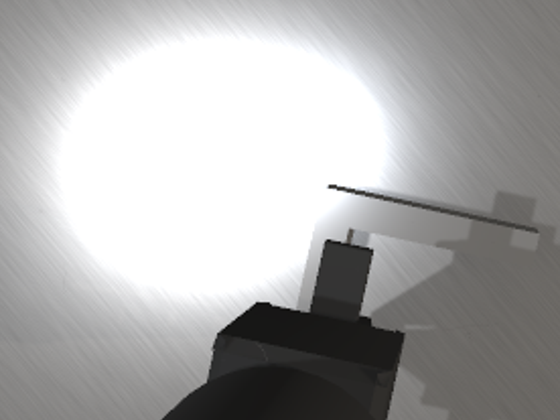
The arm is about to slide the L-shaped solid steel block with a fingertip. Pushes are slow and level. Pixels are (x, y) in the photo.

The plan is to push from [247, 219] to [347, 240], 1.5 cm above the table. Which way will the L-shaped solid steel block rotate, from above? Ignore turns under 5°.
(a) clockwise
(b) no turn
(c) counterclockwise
b
